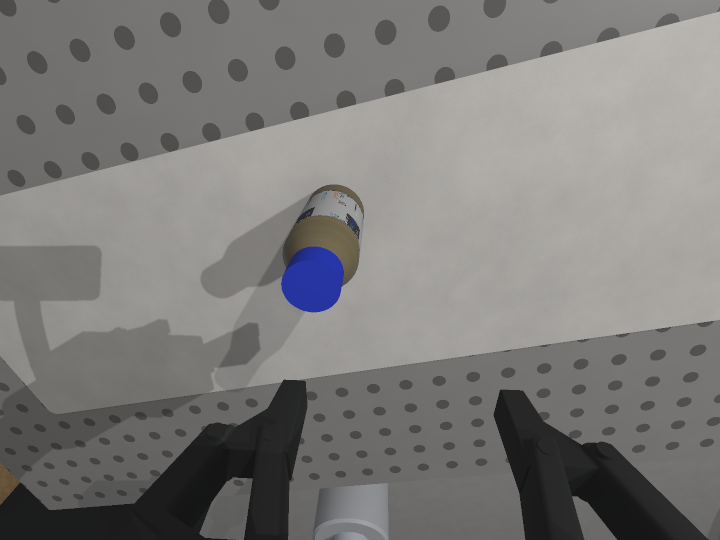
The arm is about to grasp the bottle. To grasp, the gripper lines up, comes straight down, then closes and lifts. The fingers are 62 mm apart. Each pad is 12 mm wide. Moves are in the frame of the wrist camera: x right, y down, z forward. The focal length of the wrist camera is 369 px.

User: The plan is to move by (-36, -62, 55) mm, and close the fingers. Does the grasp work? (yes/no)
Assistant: no

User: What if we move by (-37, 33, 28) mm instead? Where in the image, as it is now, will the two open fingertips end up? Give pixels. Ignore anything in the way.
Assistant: (224, 452) and (377, 460)

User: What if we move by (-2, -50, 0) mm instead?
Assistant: (300, 243) and (490, 249)
